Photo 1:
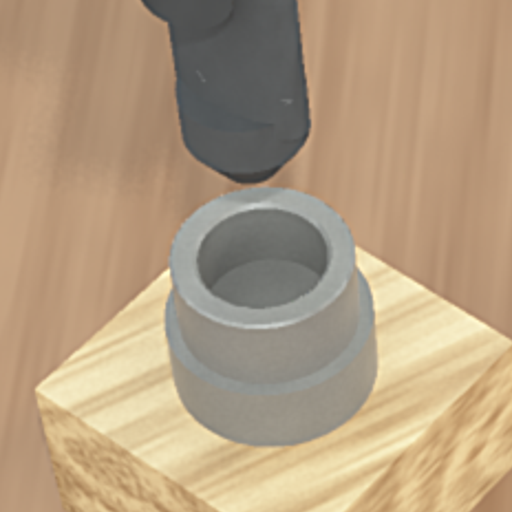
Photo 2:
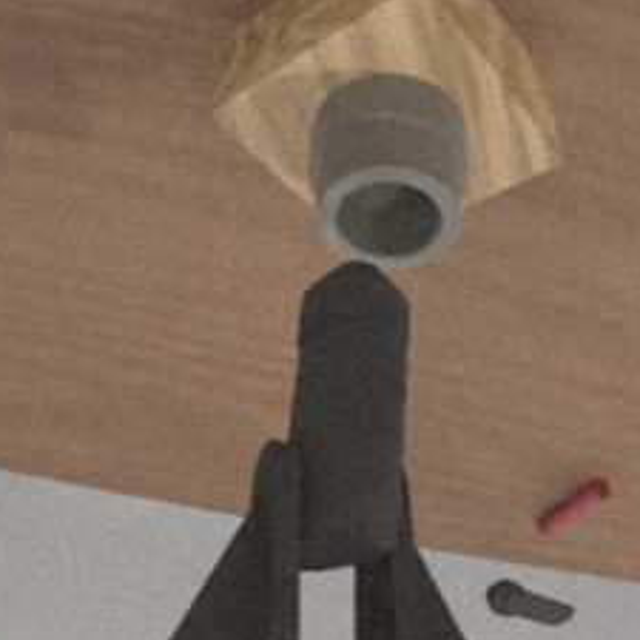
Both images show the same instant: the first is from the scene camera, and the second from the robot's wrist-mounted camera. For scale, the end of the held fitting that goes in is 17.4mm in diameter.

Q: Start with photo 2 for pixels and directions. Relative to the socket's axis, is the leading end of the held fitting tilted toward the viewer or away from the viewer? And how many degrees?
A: 0°
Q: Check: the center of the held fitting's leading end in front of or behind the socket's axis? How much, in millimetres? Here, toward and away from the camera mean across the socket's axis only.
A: 0 mm
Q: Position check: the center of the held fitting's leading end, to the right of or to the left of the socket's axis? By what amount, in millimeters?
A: left, 5 mm
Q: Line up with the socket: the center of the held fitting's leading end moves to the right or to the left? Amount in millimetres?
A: right, 5 mm
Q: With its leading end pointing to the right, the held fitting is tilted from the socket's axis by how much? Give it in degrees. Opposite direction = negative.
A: +2
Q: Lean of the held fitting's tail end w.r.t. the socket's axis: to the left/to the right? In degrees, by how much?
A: left, 2°
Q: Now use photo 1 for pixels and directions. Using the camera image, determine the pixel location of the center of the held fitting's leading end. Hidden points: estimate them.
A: (250, 163)
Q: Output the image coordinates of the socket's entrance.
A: (262, 254)
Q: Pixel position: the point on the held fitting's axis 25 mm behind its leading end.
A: (232, 25)
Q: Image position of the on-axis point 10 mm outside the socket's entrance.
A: (256, 206)
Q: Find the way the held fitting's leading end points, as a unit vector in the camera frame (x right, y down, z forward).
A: [0.01, 0.58, 0.82]
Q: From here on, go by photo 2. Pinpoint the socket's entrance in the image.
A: (387, 222)
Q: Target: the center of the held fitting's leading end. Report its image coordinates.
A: (358, 276)
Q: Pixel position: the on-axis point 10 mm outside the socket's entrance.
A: (387, 264)
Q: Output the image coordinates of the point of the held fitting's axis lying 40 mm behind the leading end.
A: (338, 491)
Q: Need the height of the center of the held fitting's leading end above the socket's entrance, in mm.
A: 13 mm
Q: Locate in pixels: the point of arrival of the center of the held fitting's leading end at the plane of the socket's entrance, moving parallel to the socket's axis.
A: (361, 219)
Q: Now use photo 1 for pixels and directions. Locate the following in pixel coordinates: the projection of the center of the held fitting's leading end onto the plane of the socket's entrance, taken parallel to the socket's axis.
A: (259, 229)
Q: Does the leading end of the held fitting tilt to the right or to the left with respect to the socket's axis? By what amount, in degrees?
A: 0°
